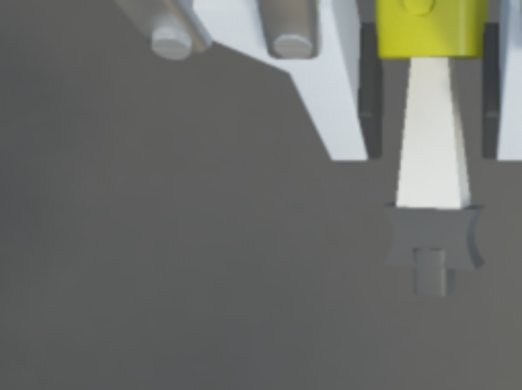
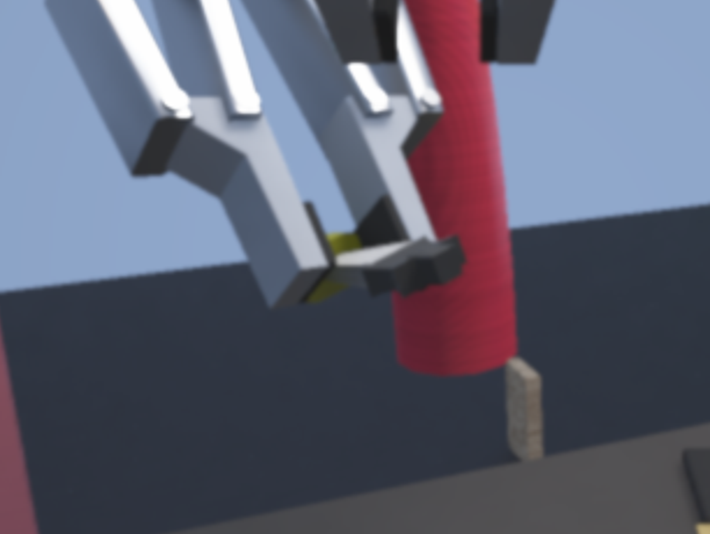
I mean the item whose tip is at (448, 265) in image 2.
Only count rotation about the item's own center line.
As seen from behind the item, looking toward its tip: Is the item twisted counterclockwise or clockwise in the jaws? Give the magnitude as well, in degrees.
17° clockwise

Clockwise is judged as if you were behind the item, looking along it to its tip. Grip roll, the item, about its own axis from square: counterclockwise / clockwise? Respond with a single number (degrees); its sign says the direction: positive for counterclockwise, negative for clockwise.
-17

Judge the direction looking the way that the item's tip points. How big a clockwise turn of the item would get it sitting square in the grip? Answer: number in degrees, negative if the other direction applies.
-17
